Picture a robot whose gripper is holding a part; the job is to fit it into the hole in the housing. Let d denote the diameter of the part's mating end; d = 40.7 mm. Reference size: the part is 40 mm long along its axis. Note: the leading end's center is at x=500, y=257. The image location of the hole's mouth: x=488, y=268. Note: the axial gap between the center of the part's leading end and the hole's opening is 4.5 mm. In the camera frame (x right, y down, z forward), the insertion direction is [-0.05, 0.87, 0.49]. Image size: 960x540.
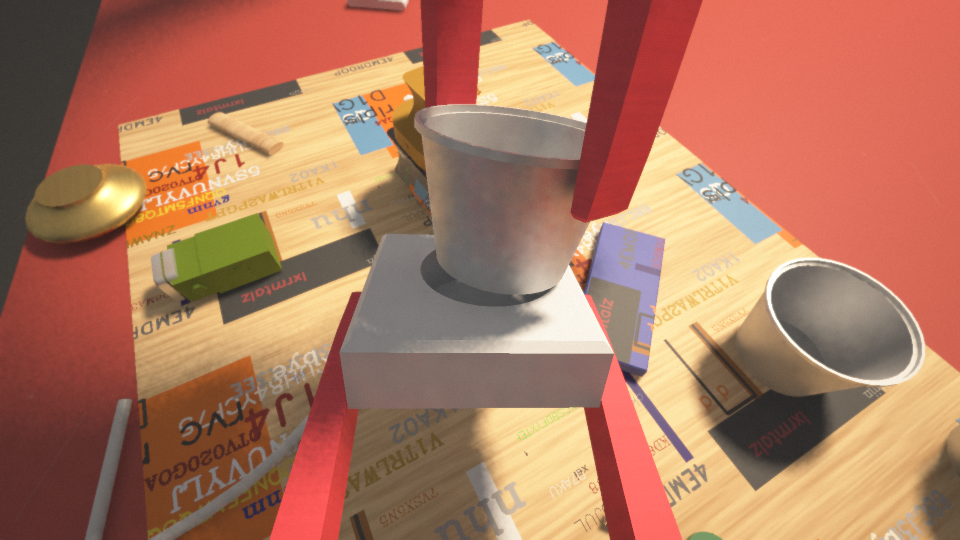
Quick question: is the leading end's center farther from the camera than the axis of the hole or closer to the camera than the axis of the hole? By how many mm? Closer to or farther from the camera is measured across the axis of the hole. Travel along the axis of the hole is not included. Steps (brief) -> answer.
Leading end at x=500, y=257, hole at x=488, y=268
Gap along the axis ≈ 4.5 mm
Pushed straight in, it lands at x=499, y=270
Its miss has a component of 0.9 px closer to the camera
Scale that way ≈ 1.5 px/mm
Offset = 0.9 / 1.5 = 0.6 mm
Answer: Closer, 0.6 mm
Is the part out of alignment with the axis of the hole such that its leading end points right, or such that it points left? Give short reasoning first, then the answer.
Leading end at x=500, y=257
30 mm back along its center line: x=516, y=164
If it were straight, that would be at x=508, y=162
The difference has a component of 7.7 px right
At about 3.59 px/mm, that's 7.7 / 3.59 = 2.1 mm
Its back end leans asin(2.1 / 30) = 4° that way, so its leading end points left
Answer: Left
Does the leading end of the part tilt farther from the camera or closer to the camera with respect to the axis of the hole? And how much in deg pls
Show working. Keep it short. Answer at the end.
If it were straight, the part would be seen about 63° from end-on
It's seen about 61° from end-on
Its back end leans 63 - 61 = 2° closer to the camera, so its leading end points farther from the camera
Answer: Farther, 2°
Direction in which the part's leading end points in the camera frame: [-0.12, 0.85, 0.52]
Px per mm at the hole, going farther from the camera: 1.5
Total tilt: 4°
